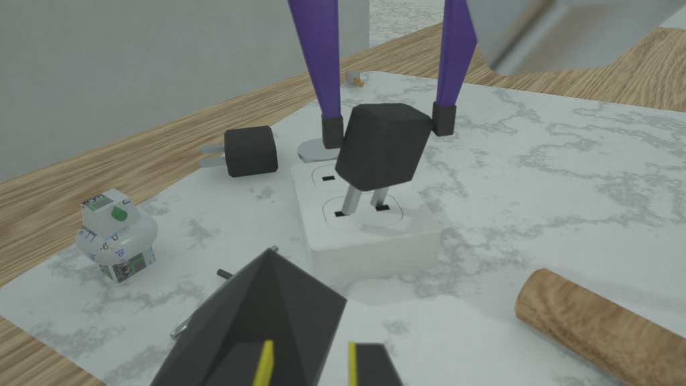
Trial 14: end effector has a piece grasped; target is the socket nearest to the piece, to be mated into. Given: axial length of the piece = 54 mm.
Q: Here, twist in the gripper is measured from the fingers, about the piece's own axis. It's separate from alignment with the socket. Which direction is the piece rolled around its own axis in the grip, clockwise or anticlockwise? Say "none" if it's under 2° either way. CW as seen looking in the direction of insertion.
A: Anticlockwise
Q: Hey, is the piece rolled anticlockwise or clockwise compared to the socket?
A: Anticlockwise
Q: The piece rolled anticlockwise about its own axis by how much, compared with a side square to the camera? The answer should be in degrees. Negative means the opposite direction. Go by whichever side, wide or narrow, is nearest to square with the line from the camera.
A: -34
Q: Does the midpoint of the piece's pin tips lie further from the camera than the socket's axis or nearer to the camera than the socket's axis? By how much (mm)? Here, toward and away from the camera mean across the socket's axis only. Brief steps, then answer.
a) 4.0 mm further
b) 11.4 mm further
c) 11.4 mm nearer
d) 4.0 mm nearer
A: Tip at [362, 208], socket at [362, 210]
Gap along the axis ≈ 3.9 mm
Pushed straight in, it lands at [362, 215]
Its miss has a component of 4.3 px nearer to the camera
Scale that way ≈ 1.08 px/mm
Offset = 4.3 / 1.08 = 4.0 mm
Answer: d
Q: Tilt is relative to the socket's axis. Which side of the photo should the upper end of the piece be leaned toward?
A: The left.
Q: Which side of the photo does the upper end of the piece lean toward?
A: The right.
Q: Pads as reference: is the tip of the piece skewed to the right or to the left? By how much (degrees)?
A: Left, 17°
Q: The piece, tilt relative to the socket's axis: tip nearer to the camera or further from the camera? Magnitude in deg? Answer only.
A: Nearer, 4°
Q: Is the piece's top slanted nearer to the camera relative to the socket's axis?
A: No
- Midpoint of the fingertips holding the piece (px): [388, 138]
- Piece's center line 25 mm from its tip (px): [377, 166]
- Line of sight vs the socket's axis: 56°
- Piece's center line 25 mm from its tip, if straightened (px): [362, 166]
